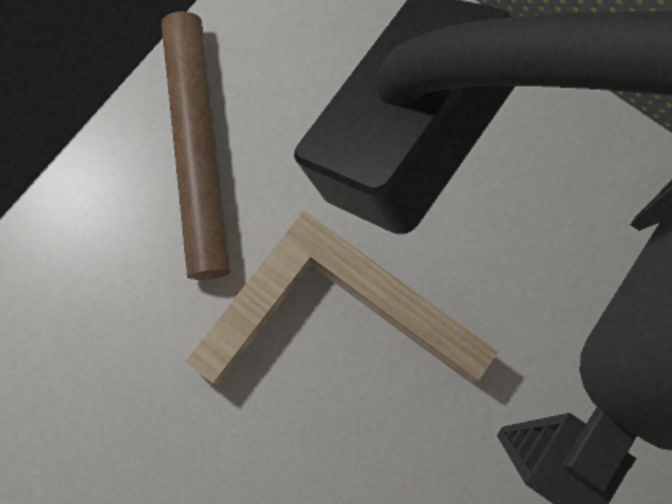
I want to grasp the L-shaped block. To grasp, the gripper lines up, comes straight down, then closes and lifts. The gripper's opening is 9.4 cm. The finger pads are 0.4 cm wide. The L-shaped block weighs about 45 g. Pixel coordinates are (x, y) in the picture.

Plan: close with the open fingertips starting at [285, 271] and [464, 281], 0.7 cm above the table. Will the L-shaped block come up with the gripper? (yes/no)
no
